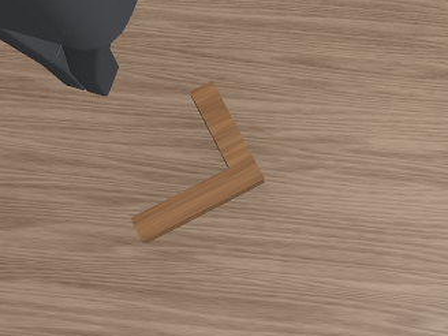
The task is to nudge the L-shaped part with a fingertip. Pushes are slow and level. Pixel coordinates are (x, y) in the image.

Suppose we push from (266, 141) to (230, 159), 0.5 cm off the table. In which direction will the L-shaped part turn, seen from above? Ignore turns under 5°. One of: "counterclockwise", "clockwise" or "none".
none
